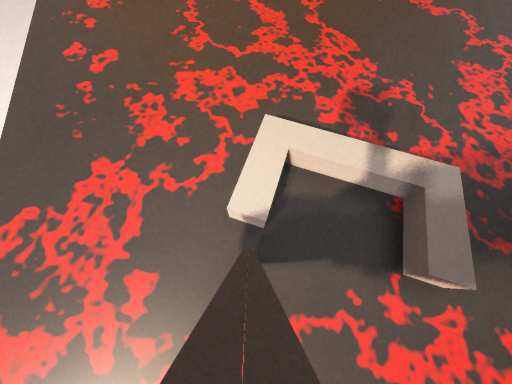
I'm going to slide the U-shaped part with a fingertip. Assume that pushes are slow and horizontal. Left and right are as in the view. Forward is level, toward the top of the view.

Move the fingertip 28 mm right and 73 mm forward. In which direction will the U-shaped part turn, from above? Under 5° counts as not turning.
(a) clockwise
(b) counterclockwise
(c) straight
a

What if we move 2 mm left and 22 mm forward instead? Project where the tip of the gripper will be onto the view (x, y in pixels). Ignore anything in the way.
(246, 229)

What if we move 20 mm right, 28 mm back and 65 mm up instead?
(311, 338)

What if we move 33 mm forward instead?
(248, 214)

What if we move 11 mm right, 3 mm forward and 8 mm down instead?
(263, 256)
